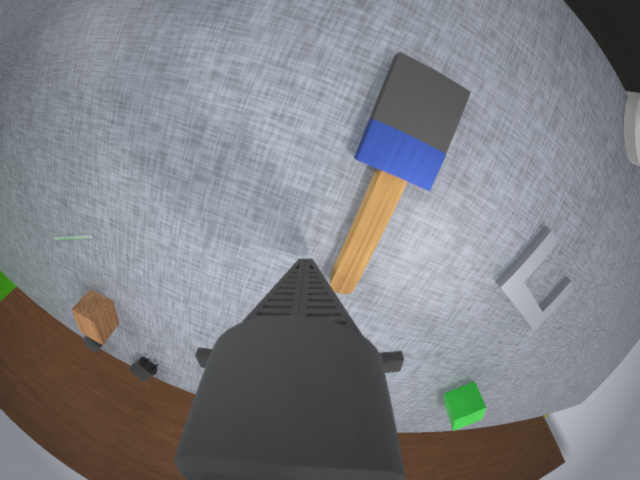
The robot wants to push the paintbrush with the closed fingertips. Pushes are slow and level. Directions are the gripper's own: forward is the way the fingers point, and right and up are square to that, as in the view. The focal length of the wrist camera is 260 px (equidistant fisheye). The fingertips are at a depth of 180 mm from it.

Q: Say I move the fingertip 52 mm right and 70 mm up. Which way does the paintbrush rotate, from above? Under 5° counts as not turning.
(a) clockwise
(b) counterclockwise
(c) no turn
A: c

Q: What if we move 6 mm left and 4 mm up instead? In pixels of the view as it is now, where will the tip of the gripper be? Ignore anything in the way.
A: [296, 255]
